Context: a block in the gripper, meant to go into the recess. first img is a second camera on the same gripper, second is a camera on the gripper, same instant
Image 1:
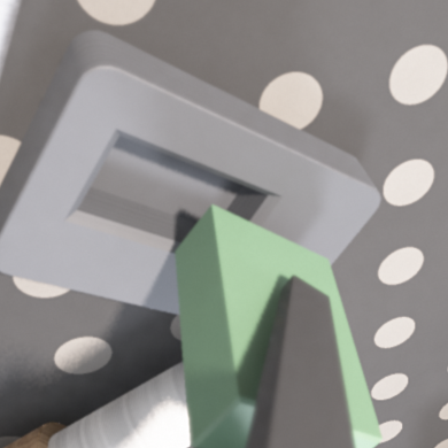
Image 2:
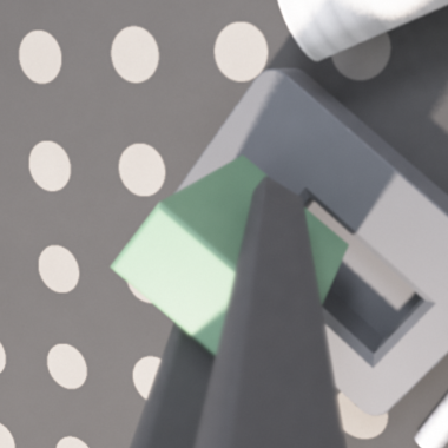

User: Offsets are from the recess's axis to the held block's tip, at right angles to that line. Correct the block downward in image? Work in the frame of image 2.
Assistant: Yes
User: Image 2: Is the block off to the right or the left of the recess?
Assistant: It's off to the left.
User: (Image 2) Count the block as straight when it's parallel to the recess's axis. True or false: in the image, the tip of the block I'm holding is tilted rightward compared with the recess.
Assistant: False
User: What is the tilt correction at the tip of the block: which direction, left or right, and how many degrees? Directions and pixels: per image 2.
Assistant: Right, 9°
